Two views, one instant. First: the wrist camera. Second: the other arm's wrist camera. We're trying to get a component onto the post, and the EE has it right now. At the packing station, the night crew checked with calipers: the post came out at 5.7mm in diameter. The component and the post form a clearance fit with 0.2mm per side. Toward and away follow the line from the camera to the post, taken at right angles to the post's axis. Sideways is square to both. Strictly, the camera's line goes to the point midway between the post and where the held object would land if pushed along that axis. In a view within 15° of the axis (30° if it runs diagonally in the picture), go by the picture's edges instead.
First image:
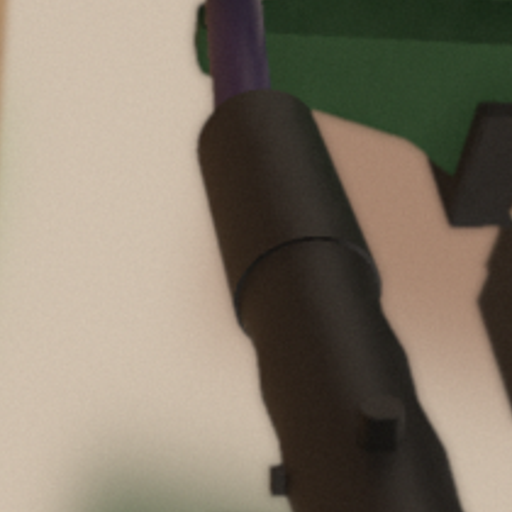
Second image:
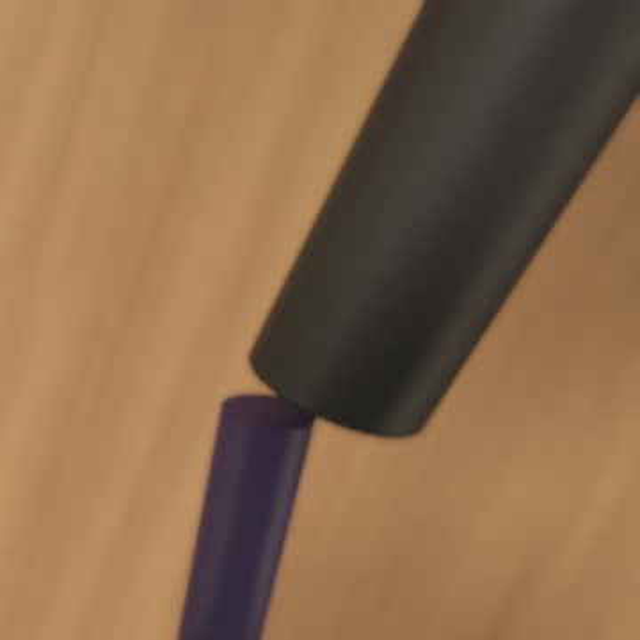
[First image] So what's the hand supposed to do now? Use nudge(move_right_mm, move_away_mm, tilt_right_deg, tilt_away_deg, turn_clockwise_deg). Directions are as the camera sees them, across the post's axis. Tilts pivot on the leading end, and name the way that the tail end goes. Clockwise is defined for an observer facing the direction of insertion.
nudge(-1.0, 3.3, -6, 13, 0)
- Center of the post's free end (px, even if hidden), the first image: (247,160)
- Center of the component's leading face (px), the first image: (257,143)
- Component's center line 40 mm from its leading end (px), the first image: (355,445)
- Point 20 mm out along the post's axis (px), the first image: (263,329)
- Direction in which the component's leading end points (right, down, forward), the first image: [0.01, -0.58, 0.81]
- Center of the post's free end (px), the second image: (267,411)
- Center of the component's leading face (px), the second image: (331,392)
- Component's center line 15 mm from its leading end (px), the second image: (475,140)
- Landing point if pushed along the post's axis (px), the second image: (326,414)
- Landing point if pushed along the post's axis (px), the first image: (255,132)
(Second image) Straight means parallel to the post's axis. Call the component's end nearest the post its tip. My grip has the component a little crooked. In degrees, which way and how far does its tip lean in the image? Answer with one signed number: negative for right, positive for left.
14.4°
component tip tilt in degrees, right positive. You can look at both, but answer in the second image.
-14.4
